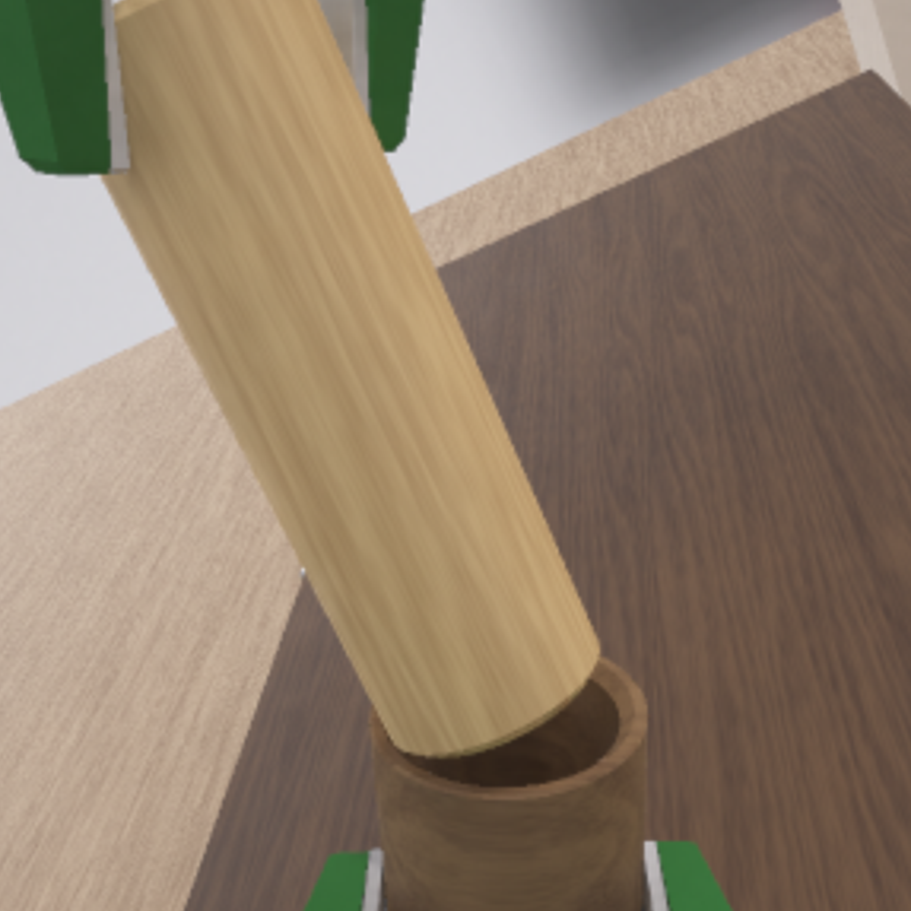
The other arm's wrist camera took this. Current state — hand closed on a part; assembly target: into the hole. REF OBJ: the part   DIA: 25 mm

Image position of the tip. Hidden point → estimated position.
(499,698)
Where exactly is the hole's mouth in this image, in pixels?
(508,708)
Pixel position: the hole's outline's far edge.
(506,648)
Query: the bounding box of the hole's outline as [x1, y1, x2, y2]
[396, 648, 619, 777]
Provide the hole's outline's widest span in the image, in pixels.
223
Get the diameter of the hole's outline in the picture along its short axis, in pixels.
129
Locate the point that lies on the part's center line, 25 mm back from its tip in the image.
(403,497)
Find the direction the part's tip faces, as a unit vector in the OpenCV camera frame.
[0.39, 0.86, 0.33]
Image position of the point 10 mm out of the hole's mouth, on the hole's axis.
(506,635)
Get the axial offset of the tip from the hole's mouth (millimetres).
5.5
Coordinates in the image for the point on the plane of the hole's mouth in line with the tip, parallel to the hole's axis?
(500,739)
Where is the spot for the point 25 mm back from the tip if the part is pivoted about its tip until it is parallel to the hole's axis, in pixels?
(491,492)
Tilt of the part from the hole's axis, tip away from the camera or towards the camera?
Towards
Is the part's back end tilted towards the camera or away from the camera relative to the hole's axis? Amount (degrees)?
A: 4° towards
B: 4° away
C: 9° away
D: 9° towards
C
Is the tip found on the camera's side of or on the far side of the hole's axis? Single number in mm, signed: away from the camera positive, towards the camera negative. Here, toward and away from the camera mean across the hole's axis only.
-5.9
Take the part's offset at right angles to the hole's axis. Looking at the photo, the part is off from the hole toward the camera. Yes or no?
Yes
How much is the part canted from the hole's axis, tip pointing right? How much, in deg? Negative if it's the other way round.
21
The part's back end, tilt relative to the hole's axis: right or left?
Left
